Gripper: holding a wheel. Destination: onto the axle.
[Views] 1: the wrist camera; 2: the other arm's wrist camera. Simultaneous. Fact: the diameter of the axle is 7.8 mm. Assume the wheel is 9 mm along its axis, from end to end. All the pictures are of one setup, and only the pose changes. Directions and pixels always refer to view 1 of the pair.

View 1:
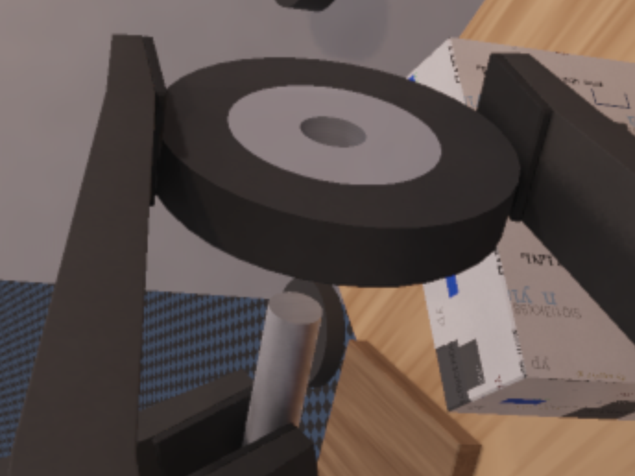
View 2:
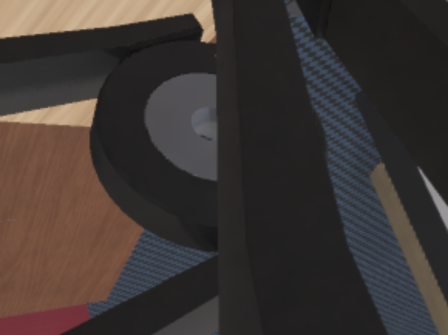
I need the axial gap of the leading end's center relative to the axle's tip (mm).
19.8 mm

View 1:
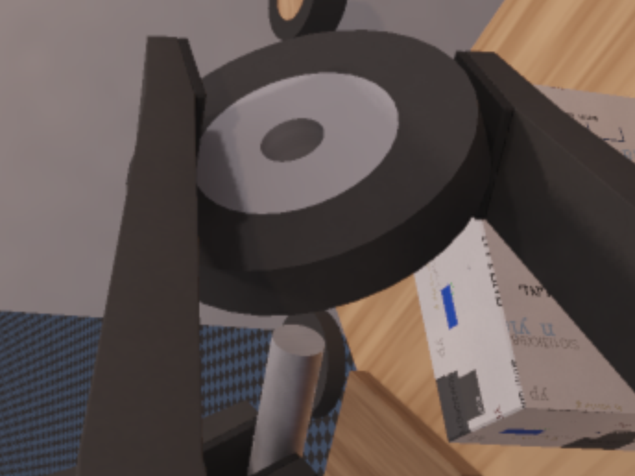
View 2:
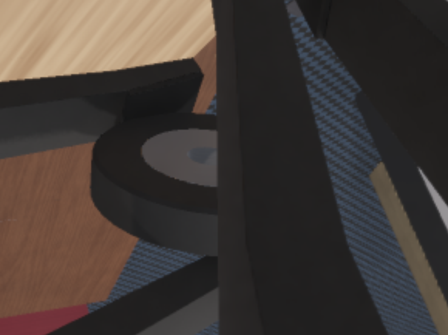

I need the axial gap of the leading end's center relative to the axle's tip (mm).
26.2 mm

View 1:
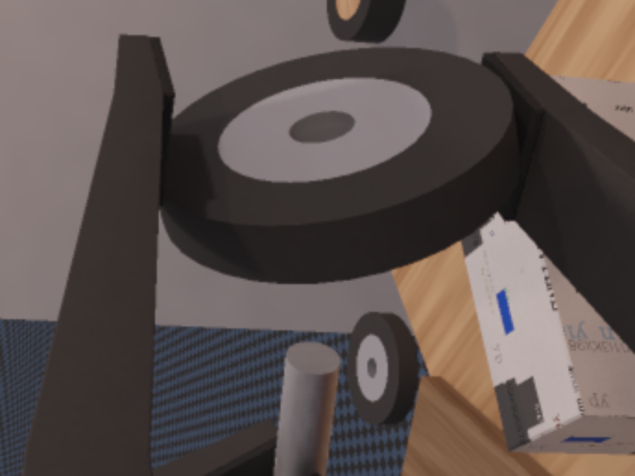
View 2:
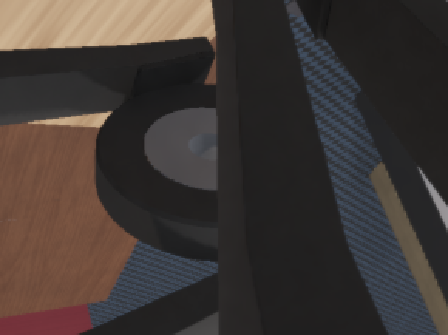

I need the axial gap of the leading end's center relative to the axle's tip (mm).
27.9 mm

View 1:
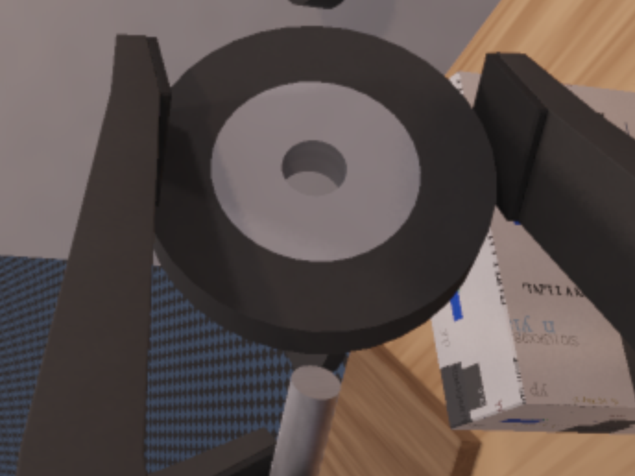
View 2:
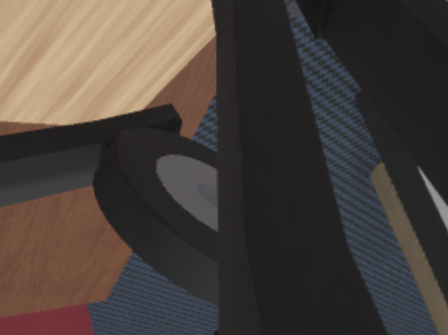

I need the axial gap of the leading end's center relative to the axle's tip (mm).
34.7 mm
